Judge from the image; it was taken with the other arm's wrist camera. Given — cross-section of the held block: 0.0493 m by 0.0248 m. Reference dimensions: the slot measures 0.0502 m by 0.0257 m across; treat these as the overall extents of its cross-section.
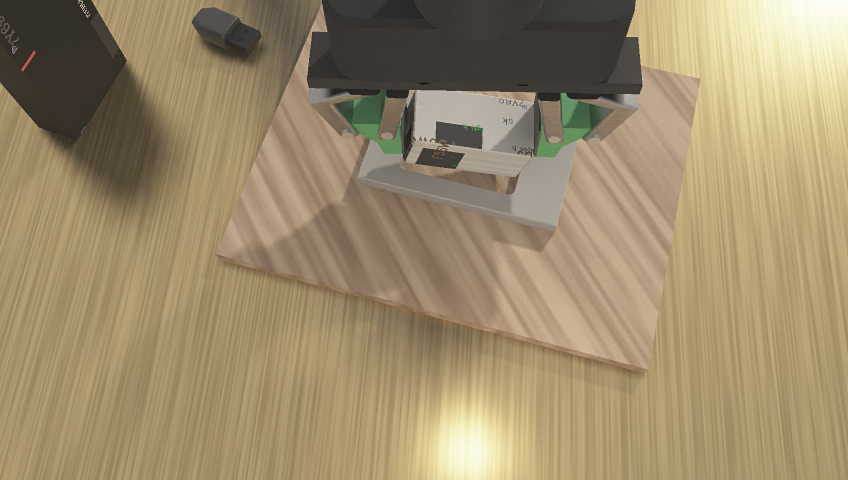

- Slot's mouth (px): [462, 156]
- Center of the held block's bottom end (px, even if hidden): [461, 143]
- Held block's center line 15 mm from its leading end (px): [471, 127]
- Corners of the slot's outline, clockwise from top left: [414, 117], [527, 144], [513, 196], [397, 167]
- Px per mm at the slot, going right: 2.4
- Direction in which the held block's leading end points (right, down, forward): [-0.22, 0.32, 0.92]
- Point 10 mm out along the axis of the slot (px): [463, 144]
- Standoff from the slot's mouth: 7.9 mm
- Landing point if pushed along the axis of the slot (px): [461, 152]
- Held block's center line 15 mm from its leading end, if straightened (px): [462, 124]

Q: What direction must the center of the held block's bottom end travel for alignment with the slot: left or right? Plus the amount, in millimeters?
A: 0.7 mm right

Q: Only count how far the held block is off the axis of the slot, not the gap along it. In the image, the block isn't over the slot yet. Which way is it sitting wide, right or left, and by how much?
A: Left, 0.7 mm

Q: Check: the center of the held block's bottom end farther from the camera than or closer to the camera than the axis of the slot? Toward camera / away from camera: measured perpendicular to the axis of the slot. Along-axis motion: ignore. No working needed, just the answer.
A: Farther

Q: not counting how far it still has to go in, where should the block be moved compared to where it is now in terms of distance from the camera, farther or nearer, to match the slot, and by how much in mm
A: nearer, 1.5 mm

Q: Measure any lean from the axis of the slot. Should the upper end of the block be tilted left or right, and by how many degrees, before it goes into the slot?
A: Left, 14 degrees

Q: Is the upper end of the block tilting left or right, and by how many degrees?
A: Right, 14 degrees

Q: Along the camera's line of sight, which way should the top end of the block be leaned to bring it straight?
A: Away from the camera

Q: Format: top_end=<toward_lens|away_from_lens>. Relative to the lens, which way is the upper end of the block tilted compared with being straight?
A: top_end=toward_lens

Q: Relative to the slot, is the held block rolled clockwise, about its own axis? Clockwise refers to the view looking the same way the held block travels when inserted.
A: No

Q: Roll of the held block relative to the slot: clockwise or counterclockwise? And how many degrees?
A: 14 degrees counterclockwise
